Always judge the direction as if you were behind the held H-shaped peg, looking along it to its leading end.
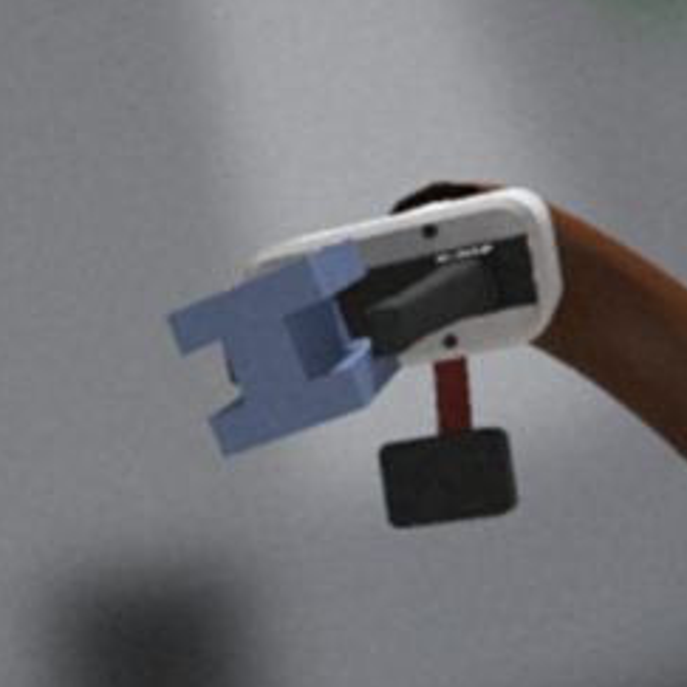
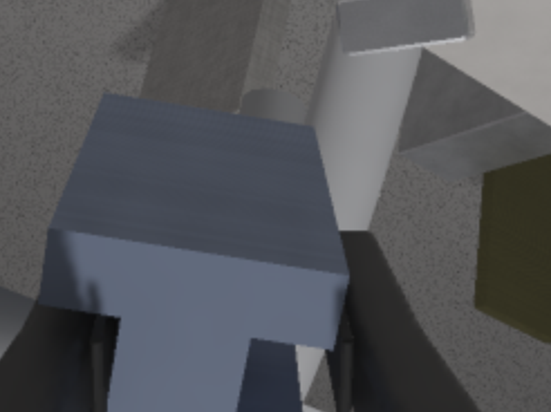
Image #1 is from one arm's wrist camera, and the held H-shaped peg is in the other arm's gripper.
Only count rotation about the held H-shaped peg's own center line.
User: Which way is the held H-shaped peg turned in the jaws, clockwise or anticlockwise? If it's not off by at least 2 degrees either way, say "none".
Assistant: clockwise
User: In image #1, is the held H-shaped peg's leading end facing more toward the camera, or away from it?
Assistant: toward
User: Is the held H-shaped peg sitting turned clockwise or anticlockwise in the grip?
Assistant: clockwise
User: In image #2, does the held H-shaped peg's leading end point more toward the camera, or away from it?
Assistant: away
